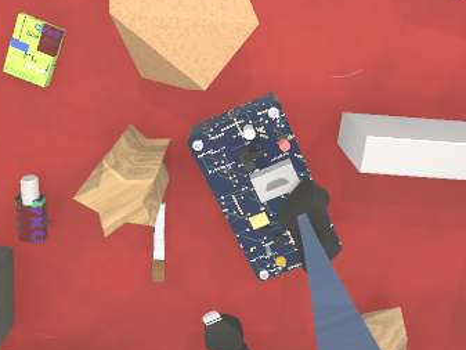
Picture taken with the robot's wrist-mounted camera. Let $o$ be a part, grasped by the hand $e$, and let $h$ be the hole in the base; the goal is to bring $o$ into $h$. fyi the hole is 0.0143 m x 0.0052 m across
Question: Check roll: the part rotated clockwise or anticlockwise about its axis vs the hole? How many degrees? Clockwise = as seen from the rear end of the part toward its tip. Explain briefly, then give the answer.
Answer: Across its tip, its midline runs from [288, 194] to [301, 179]
Matched to the hole, that would run from [285, 191] to [304, 183]
So it's rolled about 30° anticlockwise
Final answer: anticlockwise, 30°
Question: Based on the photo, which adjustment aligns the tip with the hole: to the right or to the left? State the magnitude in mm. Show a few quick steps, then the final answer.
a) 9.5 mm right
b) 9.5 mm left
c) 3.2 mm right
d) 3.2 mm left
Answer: Tip at [295, 187], hole at [276, 183]
Gap along the axis ≈ 2.5 mm
Pushed straight in, it lands at [294, 185]
Its miss has a component of 16.6 px to the right
Scale that way ≈ 1.75 px/mm
Offset = 16.6 / 1.75 = 9.5 mm
Final answer: b
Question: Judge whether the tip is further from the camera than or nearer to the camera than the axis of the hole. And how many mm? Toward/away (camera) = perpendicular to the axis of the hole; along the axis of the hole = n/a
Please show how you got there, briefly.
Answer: Tip at [295, 187], hole at [276, 183]
Gap along the axis ≈ 2.5 mm
Pushed straight in, it lands at [294, 185]
Its miss has a component of 6.6 px further from the camera
Scale that way ≈ 1.57 px/mm
Offset = 6.6 / 1.57 = 4.2 mm
Final answer: further, 4.2 mm
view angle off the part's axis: 29°
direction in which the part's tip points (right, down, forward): [0.00, -0.28, 0.96]
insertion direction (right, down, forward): [0.00, -0.28, 0.96]
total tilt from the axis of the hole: 0°
